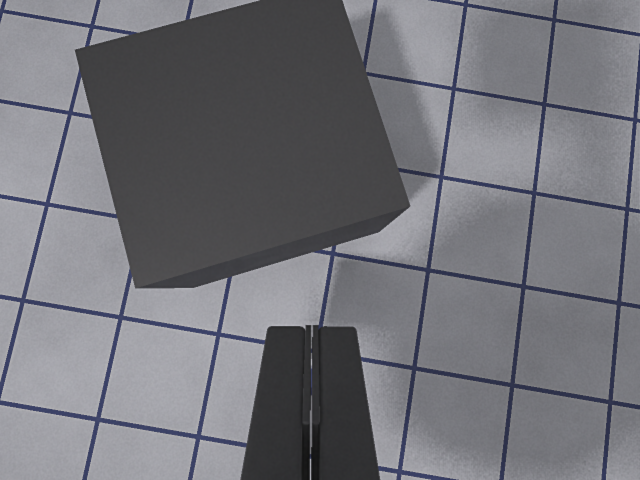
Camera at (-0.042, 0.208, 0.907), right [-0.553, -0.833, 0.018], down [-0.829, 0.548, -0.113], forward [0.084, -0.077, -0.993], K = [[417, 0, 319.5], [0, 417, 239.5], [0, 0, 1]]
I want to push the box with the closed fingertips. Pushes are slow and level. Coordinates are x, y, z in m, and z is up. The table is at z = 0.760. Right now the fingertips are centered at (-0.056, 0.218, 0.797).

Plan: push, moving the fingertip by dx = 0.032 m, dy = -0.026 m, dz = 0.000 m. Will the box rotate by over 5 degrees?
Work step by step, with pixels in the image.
The push goes from (311, 357) to (327, 199).
In the image, it goes mostly up.
The center of mass is at (253, 157). Projected to the push's height, it's at (247, 142).
The push's line passes right of the center of mass.
Pushing up, right of the center of mass, turns it counterclockwise.
Answer: Yes.

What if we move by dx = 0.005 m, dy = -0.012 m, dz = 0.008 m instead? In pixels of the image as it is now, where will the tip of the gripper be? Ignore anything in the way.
(341, 319)

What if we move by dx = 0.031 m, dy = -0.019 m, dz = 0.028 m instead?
(305, 194)
